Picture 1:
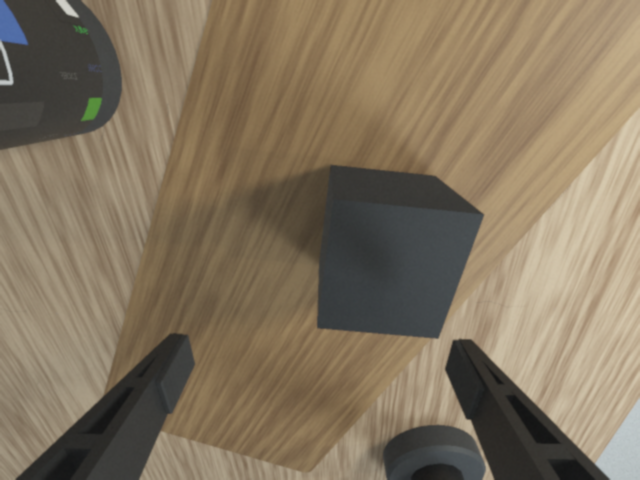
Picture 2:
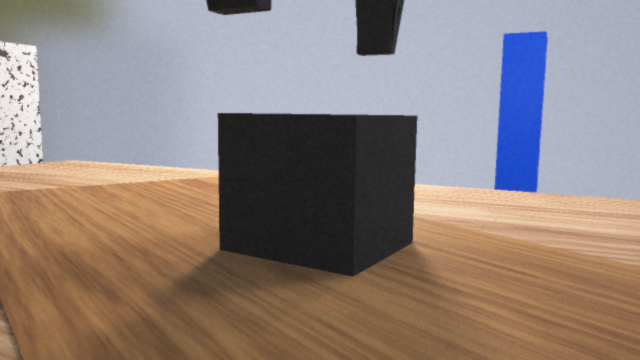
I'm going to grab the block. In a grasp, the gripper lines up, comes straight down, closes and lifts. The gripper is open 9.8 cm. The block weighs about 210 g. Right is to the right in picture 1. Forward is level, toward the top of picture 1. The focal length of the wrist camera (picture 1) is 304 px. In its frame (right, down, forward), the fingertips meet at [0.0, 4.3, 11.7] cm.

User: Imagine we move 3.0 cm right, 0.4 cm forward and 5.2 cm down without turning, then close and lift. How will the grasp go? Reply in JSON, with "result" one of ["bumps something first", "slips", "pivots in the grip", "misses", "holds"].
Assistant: {"result": "holds"}

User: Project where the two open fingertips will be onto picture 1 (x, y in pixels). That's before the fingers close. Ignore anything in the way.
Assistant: [285, 269] and [471, 272]

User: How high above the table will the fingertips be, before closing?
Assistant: 3.5 cm
